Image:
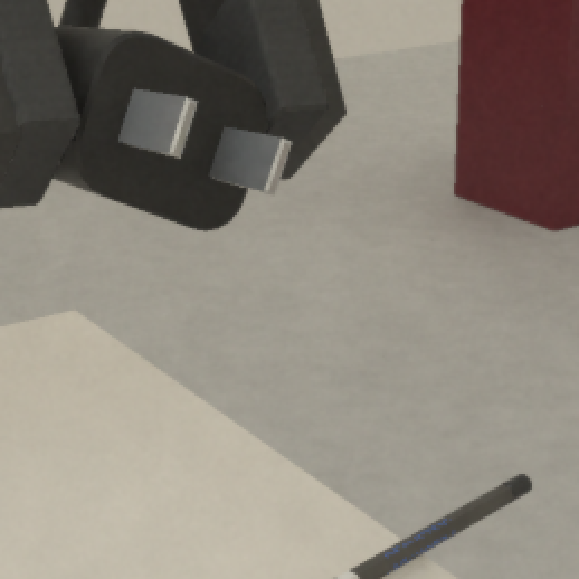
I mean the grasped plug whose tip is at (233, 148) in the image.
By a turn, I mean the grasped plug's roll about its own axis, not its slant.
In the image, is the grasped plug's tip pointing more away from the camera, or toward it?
toward
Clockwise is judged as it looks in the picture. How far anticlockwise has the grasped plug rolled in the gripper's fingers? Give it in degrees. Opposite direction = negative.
-23
